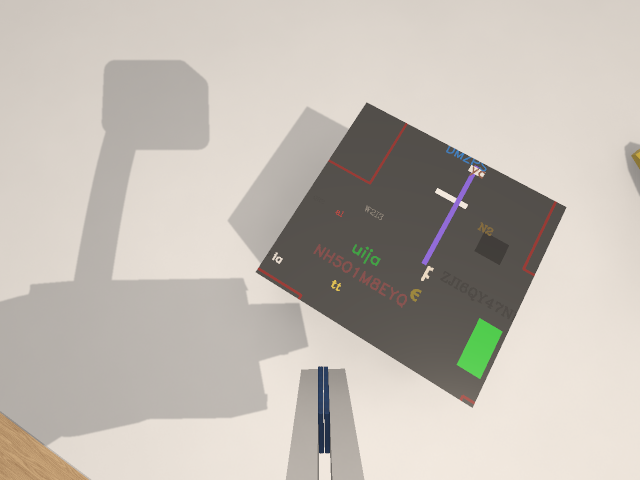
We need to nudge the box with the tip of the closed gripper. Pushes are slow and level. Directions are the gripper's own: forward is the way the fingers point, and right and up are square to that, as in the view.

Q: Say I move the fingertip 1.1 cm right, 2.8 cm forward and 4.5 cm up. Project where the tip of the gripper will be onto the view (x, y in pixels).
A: [348, 244]

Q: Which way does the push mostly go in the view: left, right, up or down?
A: up

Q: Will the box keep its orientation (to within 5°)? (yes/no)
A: no
